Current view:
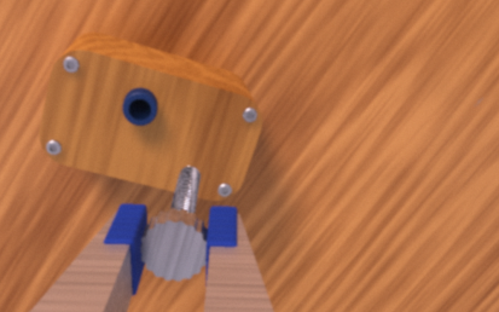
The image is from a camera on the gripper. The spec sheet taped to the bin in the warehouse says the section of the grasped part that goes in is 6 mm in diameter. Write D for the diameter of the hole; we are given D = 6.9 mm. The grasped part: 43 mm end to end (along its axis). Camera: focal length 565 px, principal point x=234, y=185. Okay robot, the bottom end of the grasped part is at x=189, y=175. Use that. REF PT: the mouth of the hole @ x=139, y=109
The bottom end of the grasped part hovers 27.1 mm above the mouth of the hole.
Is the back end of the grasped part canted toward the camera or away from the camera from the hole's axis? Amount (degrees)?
toward, 0.8°
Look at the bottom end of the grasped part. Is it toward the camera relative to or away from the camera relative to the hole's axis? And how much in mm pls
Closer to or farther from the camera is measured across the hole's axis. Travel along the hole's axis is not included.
away, 11 mm
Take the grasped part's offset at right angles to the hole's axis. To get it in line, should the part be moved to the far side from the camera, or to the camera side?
To the camera side, 11 mm.
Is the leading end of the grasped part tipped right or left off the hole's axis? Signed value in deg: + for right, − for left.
6.7
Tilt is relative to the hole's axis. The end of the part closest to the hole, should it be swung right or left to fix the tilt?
It should be swung left.
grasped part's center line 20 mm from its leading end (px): x=183, y=205
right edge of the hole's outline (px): x=151, y=109
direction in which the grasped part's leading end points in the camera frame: [0.00, -0.38, 0.92]
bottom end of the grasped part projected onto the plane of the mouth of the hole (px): x=186, y=143
